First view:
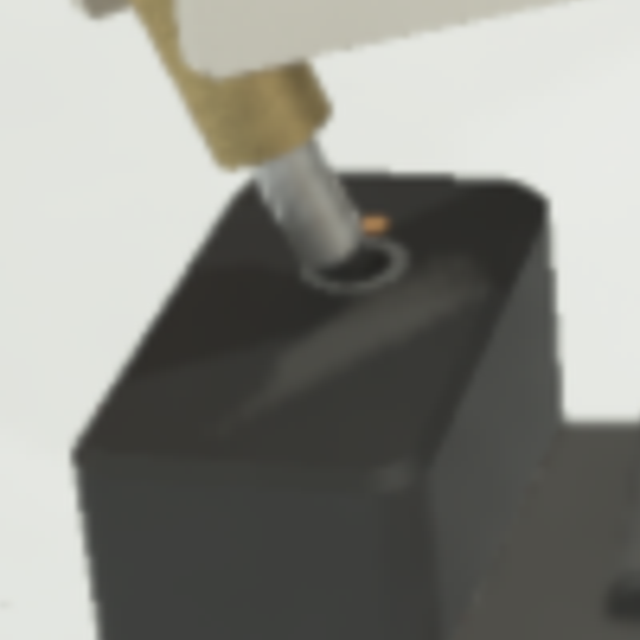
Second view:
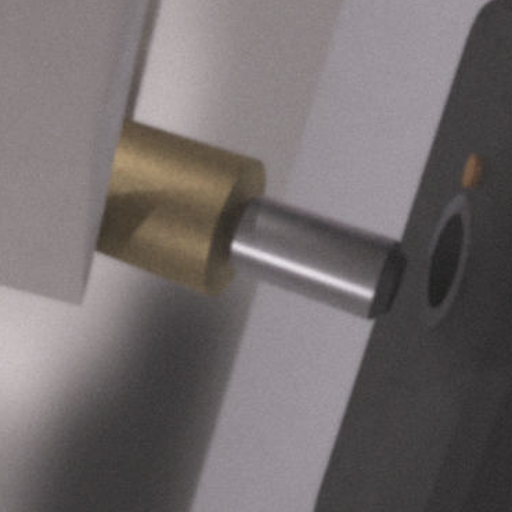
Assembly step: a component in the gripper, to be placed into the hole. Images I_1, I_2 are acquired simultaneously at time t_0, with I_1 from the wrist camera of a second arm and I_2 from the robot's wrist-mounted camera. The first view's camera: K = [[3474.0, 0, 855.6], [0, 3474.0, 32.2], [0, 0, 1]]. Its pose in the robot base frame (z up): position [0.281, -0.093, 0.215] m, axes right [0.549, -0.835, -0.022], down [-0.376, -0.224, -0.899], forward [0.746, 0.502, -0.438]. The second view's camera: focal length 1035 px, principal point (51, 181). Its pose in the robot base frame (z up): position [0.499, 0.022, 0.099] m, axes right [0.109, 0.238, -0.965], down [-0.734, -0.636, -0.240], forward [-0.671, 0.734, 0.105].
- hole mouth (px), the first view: (353, 264)
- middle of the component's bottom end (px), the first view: (336, 255)
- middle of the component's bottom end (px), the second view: (396, 285)
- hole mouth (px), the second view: (445, 260)
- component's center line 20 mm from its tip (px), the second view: (121, 188)
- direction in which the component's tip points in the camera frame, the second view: [0.85, 0.30, -0.44]
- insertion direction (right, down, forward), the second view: [0.97, 0.24, -0.11]
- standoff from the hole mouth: 2.2 mm
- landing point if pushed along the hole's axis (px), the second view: (431, 293)
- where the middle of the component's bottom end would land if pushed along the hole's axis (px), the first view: (339, 279)
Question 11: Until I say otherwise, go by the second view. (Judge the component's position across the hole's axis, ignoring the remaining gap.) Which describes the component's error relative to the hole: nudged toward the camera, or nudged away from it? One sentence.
It's nudged away from the camera.
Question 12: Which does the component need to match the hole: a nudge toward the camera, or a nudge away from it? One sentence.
It needs a nudge toward the camera.
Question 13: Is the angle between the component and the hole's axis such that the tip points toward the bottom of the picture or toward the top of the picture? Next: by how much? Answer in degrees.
down, 5°
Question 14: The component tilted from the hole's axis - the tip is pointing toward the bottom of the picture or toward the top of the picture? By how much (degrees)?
down, 5°
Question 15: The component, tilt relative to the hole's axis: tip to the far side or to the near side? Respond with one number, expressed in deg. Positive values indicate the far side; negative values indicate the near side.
-20
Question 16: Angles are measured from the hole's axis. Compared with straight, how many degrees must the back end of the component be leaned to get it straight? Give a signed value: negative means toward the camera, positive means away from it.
-20°
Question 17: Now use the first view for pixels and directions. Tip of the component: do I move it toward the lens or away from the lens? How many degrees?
Away from the lens, 6°
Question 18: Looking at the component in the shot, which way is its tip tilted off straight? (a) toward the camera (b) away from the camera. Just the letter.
a
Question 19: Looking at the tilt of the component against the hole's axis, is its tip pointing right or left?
right
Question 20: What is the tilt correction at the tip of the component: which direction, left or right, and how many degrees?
Left, 20°
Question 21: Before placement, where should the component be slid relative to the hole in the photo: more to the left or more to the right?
It should be slid more to the right.
